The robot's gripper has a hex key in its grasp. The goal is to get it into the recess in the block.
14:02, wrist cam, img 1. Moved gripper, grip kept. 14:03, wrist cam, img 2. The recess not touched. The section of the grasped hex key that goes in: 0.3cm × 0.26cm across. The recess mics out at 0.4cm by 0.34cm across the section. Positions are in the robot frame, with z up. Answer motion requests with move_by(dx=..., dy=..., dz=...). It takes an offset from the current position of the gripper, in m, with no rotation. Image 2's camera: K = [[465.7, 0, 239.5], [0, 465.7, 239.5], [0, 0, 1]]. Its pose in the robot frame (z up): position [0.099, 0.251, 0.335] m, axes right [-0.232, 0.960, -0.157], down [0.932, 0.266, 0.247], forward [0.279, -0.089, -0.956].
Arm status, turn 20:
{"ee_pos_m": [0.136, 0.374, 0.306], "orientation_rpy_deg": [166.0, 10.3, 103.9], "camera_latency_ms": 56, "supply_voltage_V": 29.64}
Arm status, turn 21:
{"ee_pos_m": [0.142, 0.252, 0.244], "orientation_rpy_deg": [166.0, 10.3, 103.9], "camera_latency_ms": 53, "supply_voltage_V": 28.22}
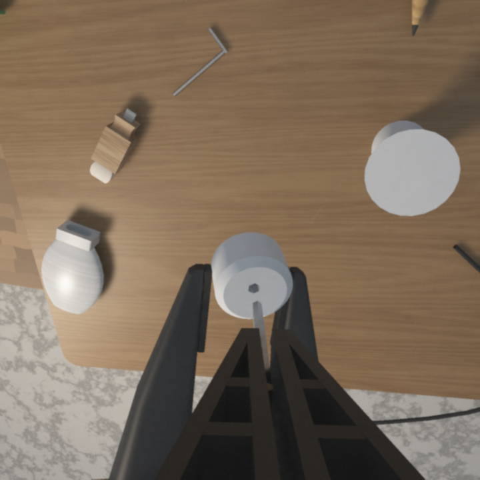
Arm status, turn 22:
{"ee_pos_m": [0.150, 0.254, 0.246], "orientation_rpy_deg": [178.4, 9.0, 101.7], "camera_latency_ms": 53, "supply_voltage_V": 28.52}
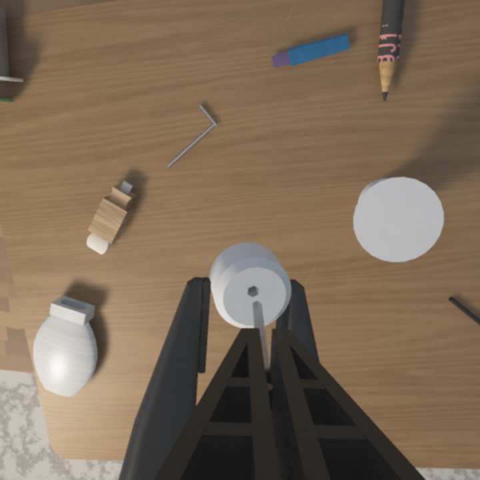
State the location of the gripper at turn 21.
[0.142, 0.252, 0.244]

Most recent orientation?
[178.4, 9.0, 101.7]
